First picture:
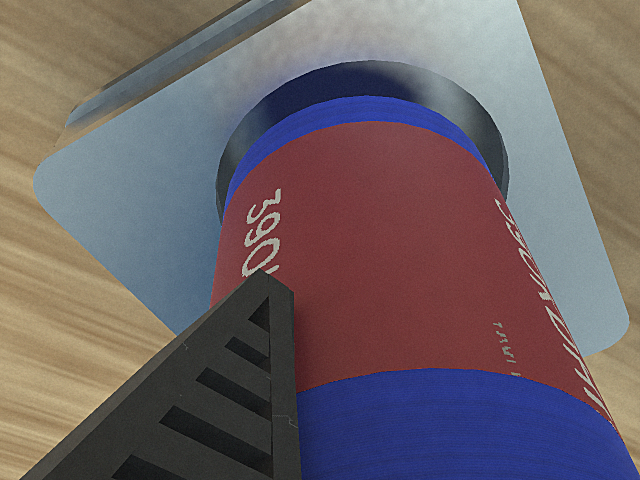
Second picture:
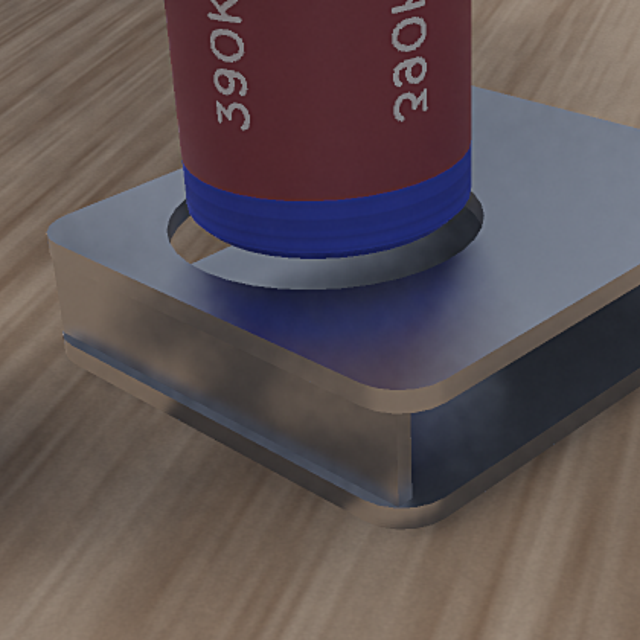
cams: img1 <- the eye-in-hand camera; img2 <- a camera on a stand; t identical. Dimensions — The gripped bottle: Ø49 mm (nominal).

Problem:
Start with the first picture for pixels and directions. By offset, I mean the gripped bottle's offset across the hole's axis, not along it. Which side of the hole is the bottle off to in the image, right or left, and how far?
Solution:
Left, 1 mm
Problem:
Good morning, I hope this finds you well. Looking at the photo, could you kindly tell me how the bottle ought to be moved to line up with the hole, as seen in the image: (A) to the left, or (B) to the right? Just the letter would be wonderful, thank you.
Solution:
B
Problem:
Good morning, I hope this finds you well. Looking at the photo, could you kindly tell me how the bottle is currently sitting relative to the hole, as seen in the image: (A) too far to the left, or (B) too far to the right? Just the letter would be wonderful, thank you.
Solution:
A
